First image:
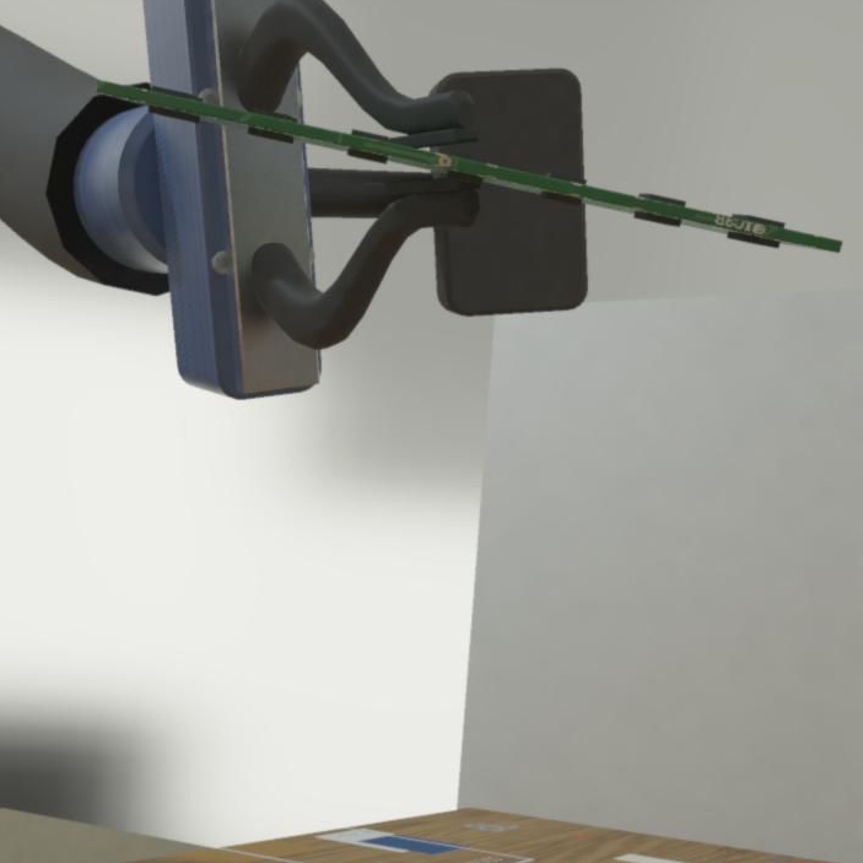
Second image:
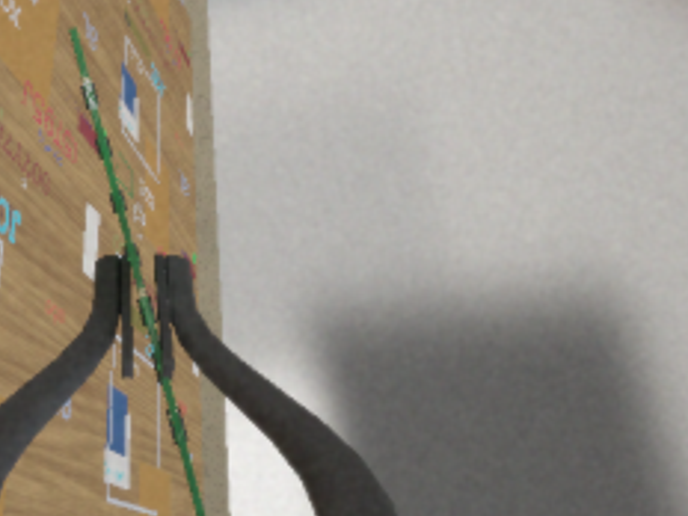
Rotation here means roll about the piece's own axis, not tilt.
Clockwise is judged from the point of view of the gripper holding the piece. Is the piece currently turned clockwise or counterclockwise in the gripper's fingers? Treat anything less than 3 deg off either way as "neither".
counterclockwise

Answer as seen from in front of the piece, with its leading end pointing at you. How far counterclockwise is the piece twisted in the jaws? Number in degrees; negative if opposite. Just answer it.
-15.4

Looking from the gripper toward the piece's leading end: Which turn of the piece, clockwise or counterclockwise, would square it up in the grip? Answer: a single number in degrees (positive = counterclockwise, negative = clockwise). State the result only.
-15.4
